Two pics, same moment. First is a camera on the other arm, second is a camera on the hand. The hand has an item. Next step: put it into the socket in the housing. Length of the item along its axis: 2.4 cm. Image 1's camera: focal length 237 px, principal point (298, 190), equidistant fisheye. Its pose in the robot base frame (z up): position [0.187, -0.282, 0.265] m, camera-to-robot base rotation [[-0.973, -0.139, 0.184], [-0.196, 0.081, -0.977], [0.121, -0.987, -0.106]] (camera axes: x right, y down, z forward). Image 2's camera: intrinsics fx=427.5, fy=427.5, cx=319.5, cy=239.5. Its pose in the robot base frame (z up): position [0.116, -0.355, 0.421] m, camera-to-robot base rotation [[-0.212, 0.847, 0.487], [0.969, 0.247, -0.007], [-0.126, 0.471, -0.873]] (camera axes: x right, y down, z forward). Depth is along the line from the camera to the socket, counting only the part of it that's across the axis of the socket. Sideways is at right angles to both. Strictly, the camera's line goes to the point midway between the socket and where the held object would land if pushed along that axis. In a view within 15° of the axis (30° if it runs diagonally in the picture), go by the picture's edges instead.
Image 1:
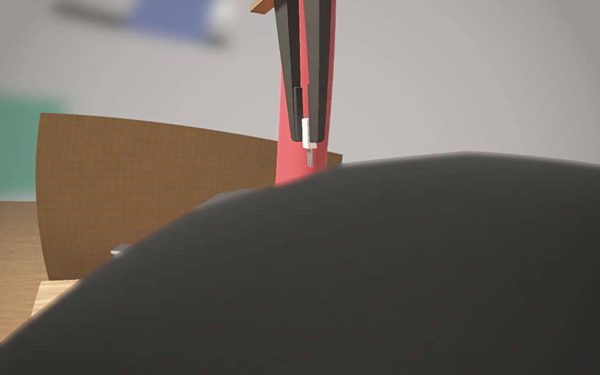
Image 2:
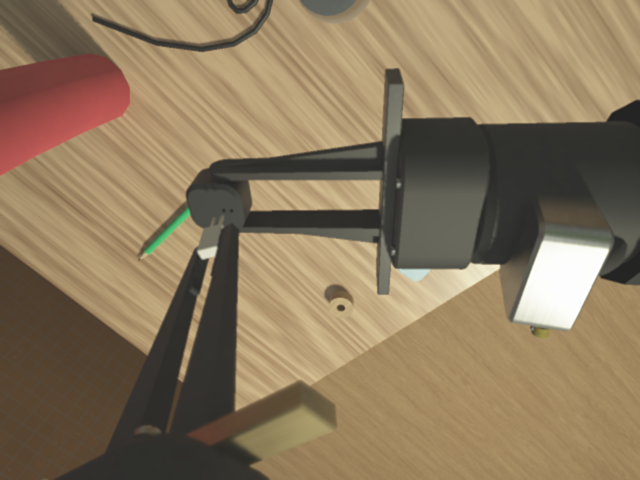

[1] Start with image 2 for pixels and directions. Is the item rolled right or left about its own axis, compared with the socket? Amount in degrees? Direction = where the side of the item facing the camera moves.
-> Unclear from this view: somewhere between 37° left and 7° left. I'd look again from closer, or from another side.

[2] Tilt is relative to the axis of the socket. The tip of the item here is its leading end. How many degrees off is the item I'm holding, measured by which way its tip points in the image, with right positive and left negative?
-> -8°

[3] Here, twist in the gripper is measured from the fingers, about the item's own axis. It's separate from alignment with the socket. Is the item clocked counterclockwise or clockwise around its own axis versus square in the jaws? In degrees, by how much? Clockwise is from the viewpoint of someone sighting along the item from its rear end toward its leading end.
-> Can't tell exactly from this view: somewhere between 29° clockwise and 1° counterclockwise. I'd look again from closer, or from another side.

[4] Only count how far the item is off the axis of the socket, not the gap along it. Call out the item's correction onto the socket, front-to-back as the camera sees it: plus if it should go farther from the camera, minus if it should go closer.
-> +2.8 mm

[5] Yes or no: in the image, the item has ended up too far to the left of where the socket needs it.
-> Yes

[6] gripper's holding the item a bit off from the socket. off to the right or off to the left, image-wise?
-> to the left

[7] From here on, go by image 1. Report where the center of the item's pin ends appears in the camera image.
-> (310, 166)

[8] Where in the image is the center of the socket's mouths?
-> (304, 186)

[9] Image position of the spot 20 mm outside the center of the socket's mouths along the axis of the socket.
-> (302, 146)

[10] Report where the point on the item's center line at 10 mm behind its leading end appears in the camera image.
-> (309, 146)

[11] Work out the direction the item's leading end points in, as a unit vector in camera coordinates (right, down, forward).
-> [0.04, 0.96, 0.27]

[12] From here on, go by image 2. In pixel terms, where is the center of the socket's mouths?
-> (227, 210)

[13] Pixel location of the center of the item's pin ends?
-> (218, 217)

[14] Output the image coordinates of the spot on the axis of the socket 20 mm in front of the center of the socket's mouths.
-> (213, 237)

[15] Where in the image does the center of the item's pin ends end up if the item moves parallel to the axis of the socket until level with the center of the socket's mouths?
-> (225, 204)

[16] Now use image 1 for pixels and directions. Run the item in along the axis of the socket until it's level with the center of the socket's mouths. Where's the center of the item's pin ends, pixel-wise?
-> (310, 186)

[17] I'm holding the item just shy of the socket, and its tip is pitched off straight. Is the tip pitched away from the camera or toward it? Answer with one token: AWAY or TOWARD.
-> AWAY
